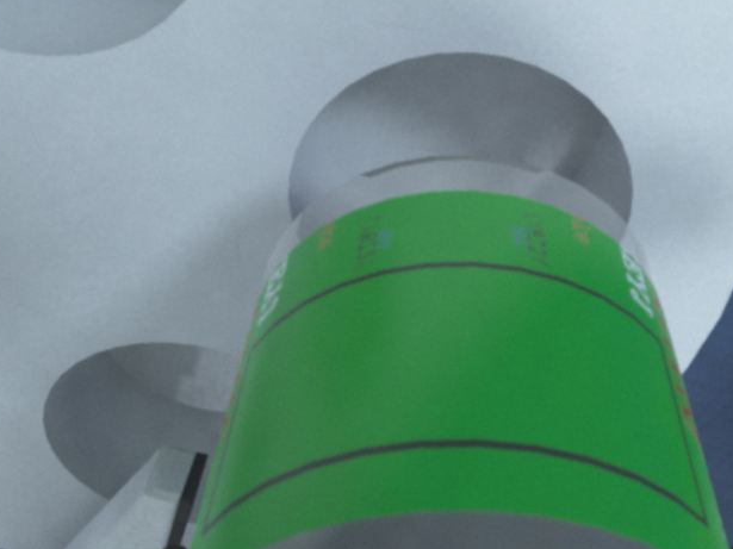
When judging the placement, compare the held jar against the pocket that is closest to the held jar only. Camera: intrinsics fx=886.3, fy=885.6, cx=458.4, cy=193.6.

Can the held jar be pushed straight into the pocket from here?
Yes. It's lined up and straight, so guide it straight in.
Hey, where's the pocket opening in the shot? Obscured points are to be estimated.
[460, 207]
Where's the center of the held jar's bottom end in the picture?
[458, 308]
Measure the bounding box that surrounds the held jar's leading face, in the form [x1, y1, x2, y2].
[280, 161, 636, 424]
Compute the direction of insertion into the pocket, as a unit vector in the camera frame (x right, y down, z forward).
[0.00, -0.58, 0.81]
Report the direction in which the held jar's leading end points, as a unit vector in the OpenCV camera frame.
[0.00, -0.58, 0.81]
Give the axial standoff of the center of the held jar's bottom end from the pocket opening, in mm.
21.8 mm
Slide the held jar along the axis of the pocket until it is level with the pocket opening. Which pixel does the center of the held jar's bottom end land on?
[458, 206]
